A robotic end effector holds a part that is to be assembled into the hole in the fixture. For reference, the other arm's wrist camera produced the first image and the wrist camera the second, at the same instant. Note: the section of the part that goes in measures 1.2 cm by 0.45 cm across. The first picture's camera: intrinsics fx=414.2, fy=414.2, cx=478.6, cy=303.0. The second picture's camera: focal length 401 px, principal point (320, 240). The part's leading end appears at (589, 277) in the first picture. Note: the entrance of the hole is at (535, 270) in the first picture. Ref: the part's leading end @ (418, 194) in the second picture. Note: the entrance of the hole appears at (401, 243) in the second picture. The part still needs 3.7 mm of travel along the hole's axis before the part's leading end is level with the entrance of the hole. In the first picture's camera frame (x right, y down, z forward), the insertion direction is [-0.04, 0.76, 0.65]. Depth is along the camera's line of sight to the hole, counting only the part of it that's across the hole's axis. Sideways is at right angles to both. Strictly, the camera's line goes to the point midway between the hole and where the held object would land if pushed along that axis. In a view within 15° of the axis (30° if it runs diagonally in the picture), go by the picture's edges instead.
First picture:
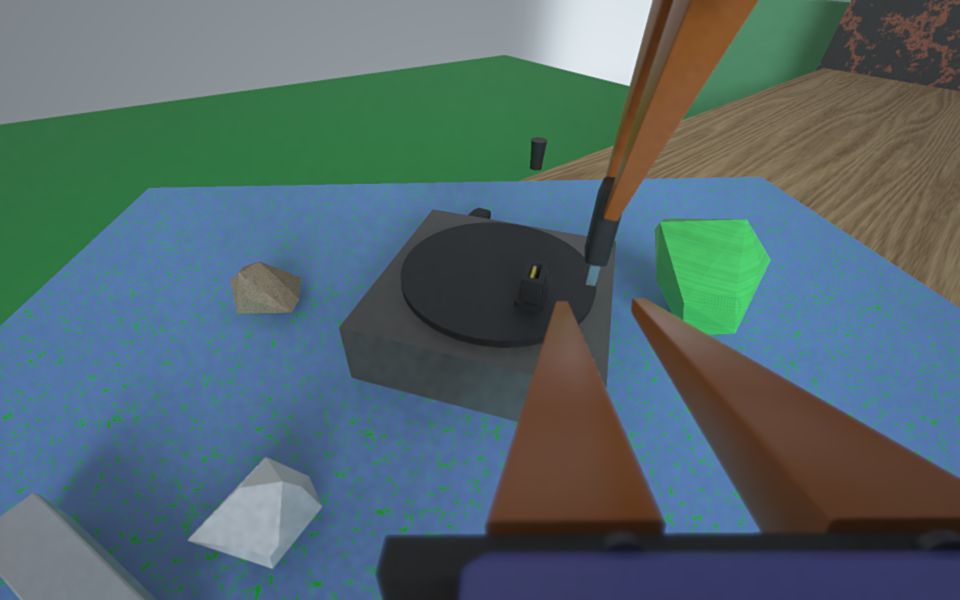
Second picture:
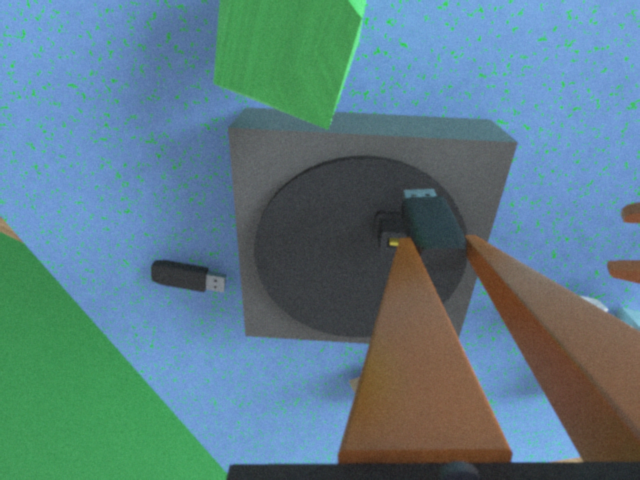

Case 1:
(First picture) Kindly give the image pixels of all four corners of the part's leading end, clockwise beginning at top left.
(584, 269), (594, 271), (595, 286), (585, 285)

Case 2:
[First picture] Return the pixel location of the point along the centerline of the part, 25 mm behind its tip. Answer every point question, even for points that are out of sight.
(602, 231)

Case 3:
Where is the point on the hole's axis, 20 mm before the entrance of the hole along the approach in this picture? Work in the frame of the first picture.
(541, 235)

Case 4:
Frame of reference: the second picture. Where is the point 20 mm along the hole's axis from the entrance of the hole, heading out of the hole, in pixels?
(407, 270)

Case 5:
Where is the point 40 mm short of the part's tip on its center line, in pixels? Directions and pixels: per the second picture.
(438, 248)

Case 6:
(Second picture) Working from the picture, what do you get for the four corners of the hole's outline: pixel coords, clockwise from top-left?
(387, 237), (416, 239), (414, 249), (386, 247)

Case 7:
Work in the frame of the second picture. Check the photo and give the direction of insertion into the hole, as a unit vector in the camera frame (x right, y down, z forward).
[0.05, -0.52, 0.85]

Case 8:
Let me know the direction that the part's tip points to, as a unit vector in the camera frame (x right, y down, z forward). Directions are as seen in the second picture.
[0.05, -0.52, 0.85]

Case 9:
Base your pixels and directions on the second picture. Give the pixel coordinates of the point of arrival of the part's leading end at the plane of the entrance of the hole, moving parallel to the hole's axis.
(416, 190)

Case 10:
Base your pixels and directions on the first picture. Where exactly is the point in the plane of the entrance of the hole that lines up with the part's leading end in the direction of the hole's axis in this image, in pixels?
(588, 284)

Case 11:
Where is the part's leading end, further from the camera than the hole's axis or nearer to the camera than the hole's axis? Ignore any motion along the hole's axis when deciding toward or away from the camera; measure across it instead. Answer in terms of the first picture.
Nearer

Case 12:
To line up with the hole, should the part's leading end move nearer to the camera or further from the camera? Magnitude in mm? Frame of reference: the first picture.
Further, 2.8 mm

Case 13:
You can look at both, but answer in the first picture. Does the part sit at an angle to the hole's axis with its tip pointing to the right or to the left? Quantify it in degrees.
0°

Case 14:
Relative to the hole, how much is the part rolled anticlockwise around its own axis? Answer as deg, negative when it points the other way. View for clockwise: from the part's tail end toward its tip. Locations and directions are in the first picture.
6
